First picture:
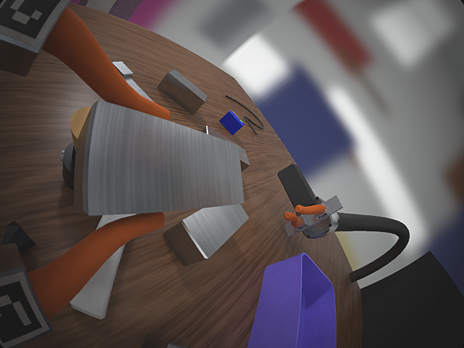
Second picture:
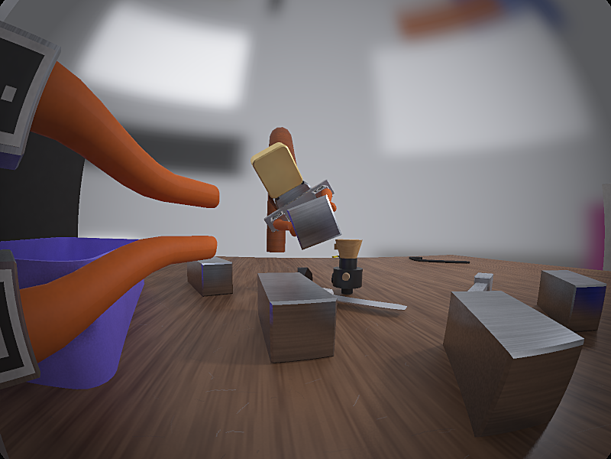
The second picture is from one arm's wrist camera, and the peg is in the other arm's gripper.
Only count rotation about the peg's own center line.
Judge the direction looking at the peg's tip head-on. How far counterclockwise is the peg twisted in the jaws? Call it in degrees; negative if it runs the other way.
-12
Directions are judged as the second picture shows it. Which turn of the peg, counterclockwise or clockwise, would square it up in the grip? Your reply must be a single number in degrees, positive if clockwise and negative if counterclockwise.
-12
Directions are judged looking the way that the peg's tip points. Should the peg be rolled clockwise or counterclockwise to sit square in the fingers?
clockwise
